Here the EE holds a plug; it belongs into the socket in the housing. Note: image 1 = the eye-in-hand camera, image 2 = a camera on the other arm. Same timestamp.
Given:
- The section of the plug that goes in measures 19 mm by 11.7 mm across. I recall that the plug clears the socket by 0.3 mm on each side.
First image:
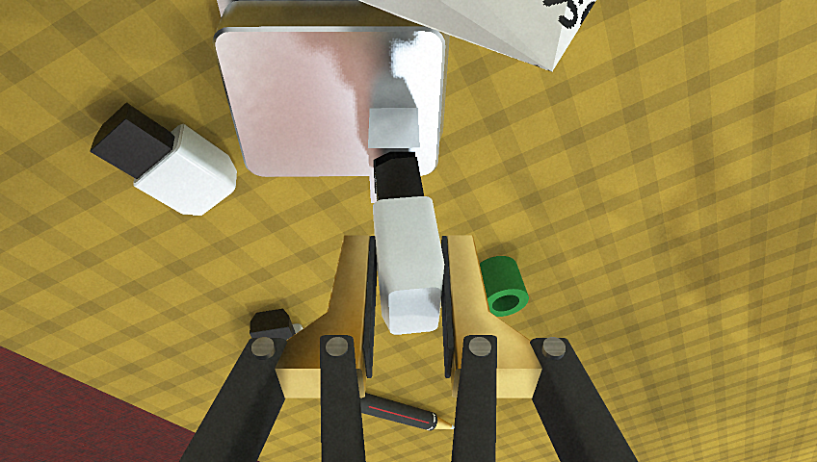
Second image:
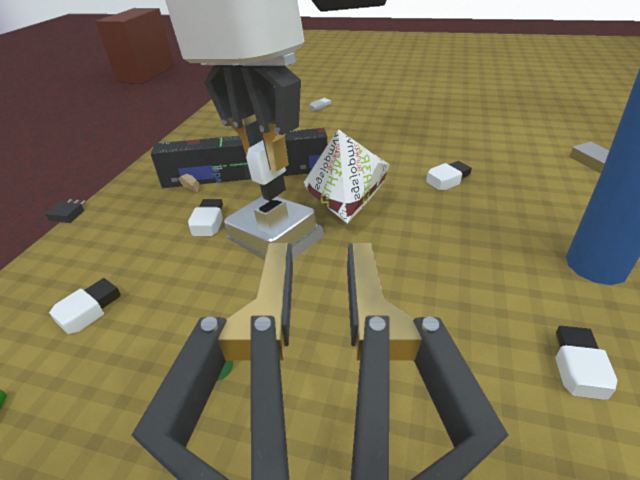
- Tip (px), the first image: (396, 182)
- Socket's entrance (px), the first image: (394, 176)
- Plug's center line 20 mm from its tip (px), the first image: (403, 236)
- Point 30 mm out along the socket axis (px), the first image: (394, 252)
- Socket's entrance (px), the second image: (269, 205)
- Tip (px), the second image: (272, 193)
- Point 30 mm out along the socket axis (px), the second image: (261, 172)
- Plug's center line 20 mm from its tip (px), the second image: (268, 172)
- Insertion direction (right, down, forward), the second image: [0.14, 0.81, 0.56]
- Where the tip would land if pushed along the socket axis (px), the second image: (275, 202)
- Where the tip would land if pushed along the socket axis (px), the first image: (395, 162)
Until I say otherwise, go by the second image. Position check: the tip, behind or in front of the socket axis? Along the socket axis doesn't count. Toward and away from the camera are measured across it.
Behind
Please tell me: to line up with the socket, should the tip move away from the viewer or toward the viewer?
Toward
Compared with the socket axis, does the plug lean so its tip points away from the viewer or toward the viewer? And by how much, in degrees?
Away, 6°
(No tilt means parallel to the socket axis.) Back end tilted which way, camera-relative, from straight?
Toward the camera.
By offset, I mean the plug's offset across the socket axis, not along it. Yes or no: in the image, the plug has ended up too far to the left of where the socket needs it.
No
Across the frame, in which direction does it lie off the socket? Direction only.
right
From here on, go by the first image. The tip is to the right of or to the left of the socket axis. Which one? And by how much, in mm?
Right, 0.5 mm
